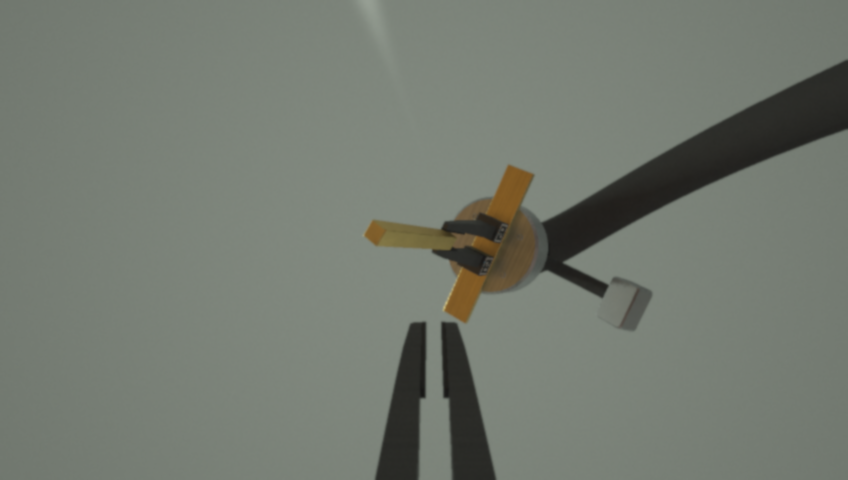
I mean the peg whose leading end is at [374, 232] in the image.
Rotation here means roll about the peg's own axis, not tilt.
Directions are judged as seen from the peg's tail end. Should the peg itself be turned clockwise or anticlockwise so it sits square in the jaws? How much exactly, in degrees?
clockwise, 10°
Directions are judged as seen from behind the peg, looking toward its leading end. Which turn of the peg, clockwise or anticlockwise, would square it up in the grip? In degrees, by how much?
clockwise, 10°
